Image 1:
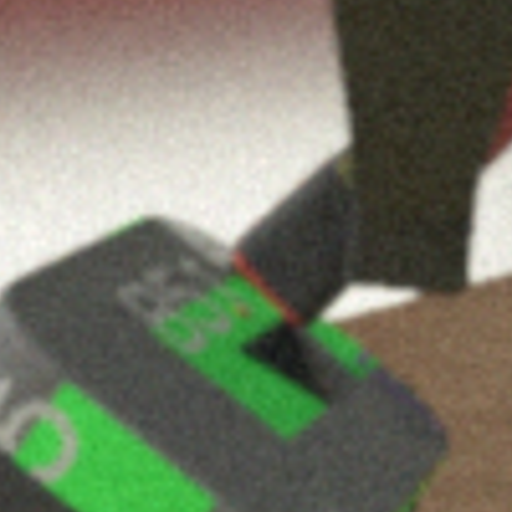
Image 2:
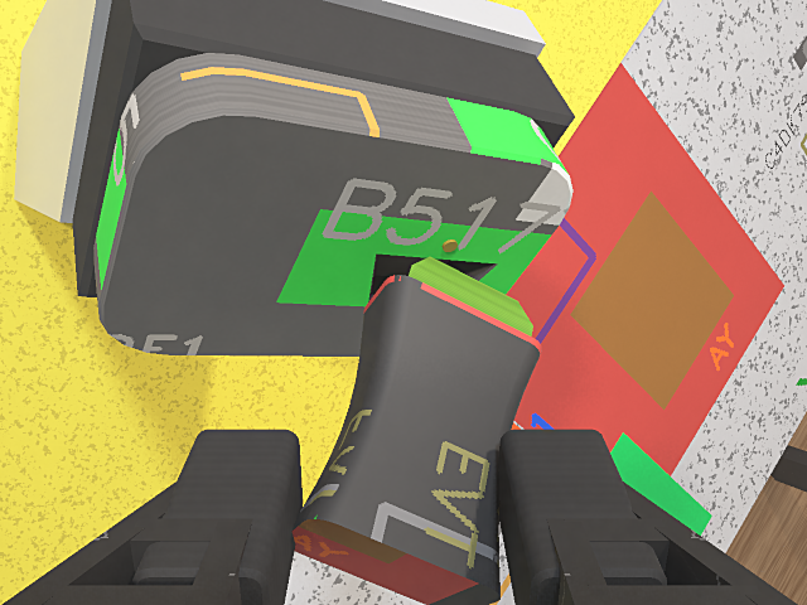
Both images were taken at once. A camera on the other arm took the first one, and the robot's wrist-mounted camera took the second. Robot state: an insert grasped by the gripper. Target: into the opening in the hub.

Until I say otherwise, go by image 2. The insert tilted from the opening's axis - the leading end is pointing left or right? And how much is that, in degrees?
29° right

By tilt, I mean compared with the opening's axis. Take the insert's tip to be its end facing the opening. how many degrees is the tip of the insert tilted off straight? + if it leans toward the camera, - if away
-11°

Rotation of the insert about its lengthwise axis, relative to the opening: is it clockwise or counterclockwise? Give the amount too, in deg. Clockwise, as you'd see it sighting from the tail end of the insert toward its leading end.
0°

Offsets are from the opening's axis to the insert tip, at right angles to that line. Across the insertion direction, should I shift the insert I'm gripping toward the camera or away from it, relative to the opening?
I should shift it away from the camera.

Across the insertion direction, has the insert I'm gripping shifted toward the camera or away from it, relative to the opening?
It has shifted toward the camera.
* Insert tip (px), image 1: (290, 268)
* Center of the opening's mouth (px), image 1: (304, 362)
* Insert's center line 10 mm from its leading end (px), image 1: (339, 221)
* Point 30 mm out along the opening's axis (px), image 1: (474, 132)
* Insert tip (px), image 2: (461, 292)
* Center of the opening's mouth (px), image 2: (422, 285)
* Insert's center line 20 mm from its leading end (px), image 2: (427, 426)
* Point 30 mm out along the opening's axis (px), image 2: (500, 479)
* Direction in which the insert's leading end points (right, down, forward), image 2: [0.24, -0.77, 0.59]
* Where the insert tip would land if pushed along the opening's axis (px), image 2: (444, 252)
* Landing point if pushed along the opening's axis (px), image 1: (252, 321)
